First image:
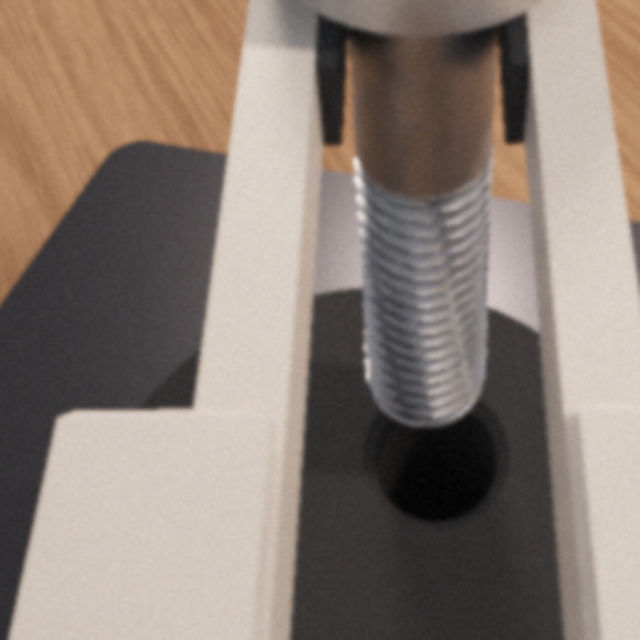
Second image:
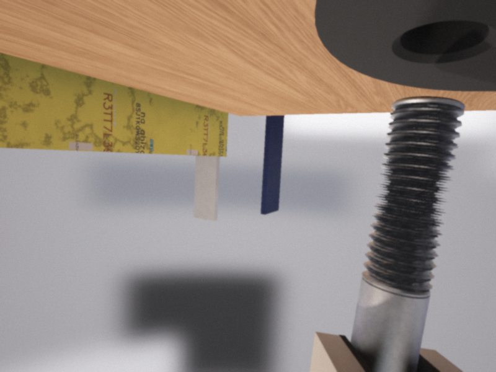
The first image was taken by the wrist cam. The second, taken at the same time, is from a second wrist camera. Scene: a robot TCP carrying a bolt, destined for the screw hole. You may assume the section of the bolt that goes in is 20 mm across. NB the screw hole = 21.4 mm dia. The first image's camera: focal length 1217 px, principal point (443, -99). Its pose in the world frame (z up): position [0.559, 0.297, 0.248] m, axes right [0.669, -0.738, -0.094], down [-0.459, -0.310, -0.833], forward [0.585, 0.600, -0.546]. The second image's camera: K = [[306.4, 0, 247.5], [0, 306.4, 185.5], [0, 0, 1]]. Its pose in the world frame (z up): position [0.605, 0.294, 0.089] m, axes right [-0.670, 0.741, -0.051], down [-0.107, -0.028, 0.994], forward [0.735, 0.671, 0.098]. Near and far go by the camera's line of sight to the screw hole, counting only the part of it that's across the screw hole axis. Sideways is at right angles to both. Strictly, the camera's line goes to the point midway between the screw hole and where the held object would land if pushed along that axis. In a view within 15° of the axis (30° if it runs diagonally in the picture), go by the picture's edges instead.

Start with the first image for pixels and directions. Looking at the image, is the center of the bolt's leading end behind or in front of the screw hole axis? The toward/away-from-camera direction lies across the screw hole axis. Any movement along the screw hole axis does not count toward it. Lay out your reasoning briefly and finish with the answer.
The first image: leading end at (426, 376), screw hole at (436, 453)
The second image: leading end at (426, 104), screw hole at (440, 45)
Let g be the gap along the axis, d the offset away from the first image's camera, and s the offset to the right in the first image
s ≈ -1.6 mm
In the first image it looks 11.8 mm out along the axis: 0.46 g + 0.89 d + 0.01 s = 11.8
In the second image it looks 16.2 mm out along the axis: 0.91 g + 0.37 d - 0.2 s = 16.2
Solving: g = 15.3 mm, d = 5.4 mm
Final answer: behind

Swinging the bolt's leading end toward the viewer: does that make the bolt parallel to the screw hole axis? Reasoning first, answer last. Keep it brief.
Leading end at (426, 376)
50 mm back along its center line: (424, 173)
If it were straight, that would be at (424, 185)
The difference has a component of 12.9 px away from the viewer
At about 5.59 px/mm, that's 12.9 / 5.59 = 2.3 mm
Its tail end leans asin(2.3 / 50) = 3° that way, so its leading end points toward the viewer
Final answer: no
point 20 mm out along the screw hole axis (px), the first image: (436, 391)
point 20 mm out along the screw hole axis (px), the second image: (429, 115)
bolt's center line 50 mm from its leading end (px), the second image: (397, 266)
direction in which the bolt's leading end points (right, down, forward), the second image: [0.15, -0.99, -0.06]
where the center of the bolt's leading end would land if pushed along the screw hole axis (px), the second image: (434, 53)
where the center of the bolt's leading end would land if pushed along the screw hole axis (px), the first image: (426, 424)

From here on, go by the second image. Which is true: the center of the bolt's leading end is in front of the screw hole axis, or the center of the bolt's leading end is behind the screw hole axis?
behind

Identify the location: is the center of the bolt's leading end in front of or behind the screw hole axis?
behind
